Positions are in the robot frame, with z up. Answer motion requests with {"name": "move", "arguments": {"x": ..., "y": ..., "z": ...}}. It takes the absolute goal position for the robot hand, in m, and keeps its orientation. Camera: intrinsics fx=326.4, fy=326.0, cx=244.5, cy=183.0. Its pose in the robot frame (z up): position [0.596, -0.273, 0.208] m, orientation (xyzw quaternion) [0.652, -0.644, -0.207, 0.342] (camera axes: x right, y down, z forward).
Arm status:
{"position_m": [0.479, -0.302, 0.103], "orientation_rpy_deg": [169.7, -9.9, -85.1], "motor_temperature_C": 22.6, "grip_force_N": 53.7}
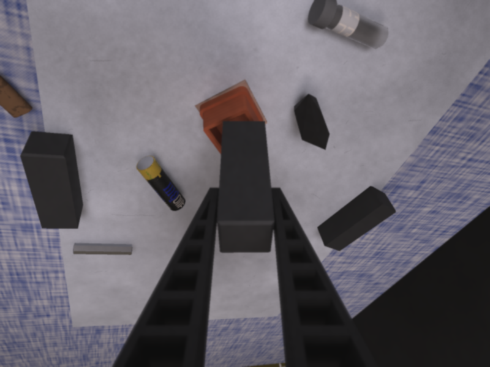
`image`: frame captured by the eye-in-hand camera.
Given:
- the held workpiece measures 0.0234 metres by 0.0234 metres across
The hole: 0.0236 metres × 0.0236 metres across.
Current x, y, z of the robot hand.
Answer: [0.479, -0.302, 0.103]
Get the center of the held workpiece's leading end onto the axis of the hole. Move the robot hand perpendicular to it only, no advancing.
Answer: {"name": "move", "arguments": {"x": 0.470, "y": -0.299, "z": 0.102}}
